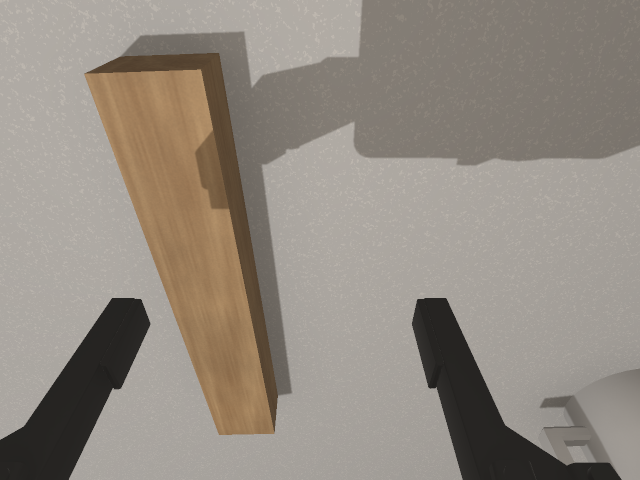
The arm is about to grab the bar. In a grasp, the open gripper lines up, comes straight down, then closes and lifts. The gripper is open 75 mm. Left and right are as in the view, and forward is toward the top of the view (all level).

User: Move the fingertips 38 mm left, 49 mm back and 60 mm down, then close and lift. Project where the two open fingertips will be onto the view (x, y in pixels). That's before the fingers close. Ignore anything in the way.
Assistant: [139, 289] and [294, 289]

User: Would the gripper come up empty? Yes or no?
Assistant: No
